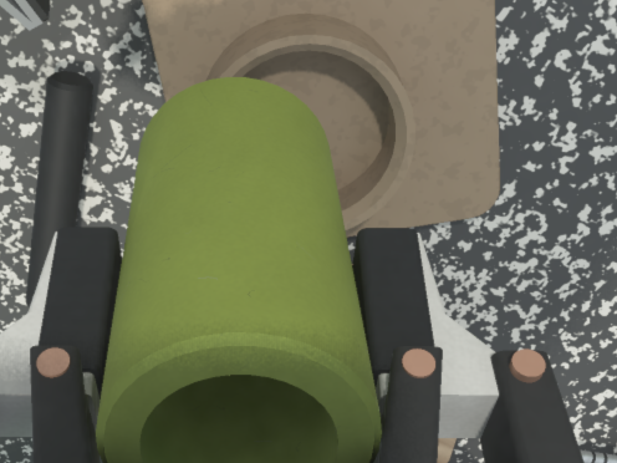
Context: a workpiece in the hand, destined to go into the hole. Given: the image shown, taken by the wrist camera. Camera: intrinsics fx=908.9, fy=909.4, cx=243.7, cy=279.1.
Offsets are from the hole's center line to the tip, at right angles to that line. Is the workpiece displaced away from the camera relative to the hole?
No
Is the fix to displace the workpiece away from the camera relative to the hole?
Yes
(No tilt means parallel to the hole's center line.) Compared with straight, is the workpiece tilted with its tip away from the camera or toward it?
It's tilted with its tip toward the camera.
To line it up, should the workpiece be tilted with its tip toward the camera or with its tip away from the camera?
Tilt it 5° with its tip away from the camera.
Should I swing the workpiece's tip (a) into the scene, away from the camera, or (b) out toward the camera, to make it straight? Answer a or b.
a
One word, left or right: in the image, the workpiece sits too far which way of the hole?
left
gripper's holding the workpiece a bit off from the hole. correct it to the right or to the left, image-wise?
to the right
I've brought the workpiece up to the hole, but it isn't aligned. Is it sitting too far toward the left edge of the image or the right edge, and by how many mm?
The left edge, 14.7 mm
